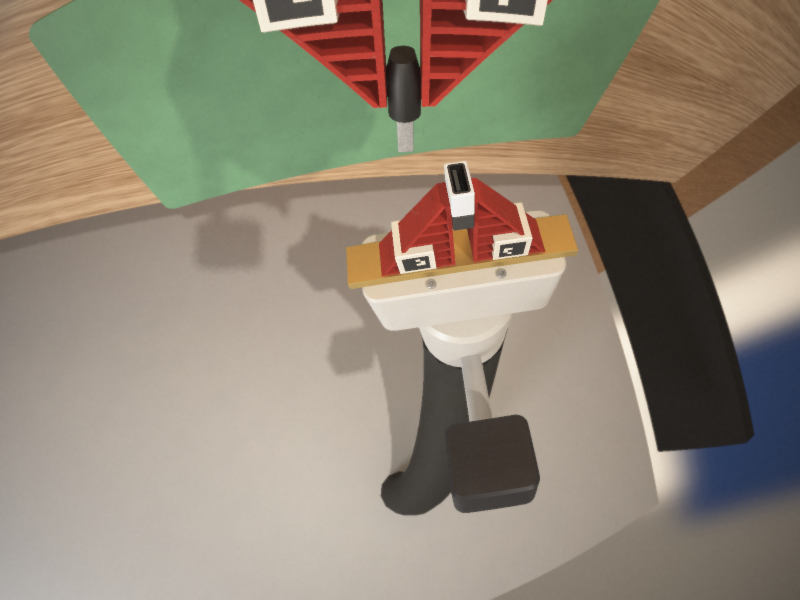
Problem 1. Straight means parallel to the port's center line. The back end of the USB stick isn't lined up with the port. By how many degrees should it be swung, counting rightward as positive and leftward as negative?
-7°
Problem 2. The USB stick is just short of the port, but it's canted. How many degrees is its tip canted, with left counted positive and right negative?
+7°
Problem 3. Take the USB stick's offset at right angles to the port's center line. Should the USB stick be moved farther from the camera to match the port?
Yes
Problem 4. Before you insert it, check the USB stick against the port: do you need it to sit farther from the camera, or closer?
Farther
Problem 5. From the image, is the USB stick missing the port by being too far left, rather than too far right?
Yes
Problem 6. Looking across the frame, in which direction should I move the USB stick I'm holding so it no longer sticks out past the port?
To the right.
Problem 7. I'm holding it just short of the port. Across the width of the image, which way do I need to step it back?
To the right.
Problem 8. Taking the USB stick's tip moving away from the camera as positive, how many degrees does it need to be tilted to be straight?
5°
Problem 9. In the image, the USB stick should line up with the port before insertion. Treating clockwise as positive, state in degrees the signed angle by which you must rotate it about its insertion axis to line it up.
-4°
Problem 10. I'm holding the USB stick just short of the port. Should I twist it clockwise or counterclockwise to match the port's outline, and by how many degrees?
Counterclockwise, 4 degrees.
